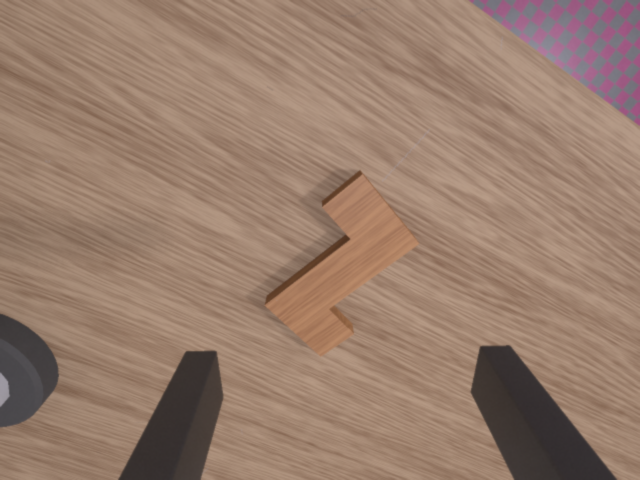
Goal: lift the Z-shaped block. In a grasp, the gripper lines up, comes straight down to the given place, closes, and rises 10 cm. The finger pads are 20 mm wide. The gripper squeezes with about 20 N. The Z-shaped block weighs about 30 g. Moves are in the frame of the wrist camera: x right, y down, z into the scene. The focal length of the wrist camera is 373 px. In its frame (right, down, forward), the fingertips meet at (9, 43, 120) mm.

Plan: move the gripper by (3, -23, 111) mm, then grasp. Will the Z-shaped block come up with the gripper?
Yes.
